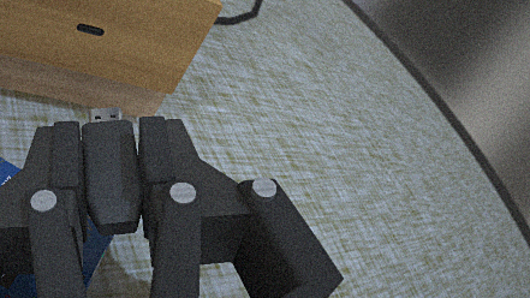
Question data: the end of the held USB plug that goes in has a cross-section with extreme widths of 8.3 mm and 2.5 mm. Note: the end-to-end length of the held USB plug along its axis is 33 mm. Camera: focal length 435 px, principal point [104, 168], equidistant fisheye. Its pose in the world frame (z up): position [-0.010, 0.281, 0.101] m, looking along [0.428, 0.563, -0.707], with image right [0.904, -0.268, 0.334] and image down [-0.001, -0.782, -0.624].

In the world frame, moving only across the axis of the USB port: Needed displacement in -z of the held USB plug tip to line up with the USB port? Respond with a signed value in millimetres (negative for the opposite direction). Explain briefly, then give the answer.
Move right ≈ -2.2 mm, along [0.90, -0.21, 0.38]
Move away from the camera ≈ -2.7 mm, along [0.37, -0.09, -0.92]
z: -2.2 × 0.38 + -2.7 × -0.92 = 1.6 mm
So: -1.6

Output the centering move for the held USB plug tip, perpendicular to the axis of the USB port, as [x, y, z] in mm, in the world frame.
[-2.9, 0.7, 1.7]

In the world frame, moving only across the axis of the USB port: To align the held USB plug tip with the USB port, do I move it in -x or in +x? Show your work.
Move right ≈ -2.2 mm, along [0.90, -0.21, 0.38]
Move away from the camera ≈ -2.7 mm, along [0.37, -0.09, -0.92]
x: -2.2 × 0.9 + -2.7 × 0.37 = -3.0 mm
So: -x

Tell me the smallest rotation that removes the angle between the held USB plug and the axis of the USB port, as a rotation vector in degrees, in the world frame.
[-1, 0, -2]

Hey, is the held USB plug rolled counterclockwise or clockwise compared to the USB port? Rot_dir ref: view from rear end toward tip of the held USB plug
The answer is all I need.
counterclockwise

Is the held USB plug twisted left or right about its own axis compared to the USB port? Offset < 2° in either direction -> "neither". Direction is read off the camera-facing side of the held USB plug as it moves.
left

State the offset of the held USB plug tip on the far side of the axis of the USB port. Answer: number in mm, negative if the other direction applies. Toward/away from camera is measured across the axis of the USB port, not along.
+2.7

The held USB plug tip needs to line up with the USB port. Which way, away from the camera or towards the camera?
towards

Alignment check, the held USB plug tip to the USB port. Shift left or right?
left

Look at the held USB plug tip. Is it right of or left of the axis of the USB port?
right

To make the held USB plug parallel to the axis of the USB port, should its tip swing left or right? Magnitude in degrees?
right, 1°

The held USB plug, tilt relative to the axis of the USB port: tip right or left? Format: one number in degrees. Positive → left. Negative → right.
+1

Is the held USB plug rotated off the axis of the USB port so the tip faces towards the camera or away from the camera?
towards

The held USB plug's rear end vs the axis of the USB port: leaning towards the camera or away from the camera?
away

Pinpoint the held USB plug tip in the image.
[104, 111]

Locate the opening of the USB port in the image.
[90, 29]

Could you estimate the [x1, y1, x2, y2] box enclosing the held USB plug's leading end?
[87, 106, 121, 115]

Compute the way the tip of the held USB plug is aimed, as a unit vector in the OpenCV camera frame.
[-0.08, -0.78, 0.62]

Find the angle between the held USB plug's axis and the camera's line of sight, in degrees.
44°

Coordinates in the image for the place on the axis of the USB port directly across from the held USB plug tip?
[95, 103]

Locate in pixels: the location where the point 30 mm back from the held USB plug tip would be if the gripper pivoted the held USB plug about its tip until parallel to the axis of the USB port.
[113, 212]

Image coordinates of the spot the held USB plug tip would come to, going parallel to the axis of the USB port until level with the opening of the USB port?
[98, 36]
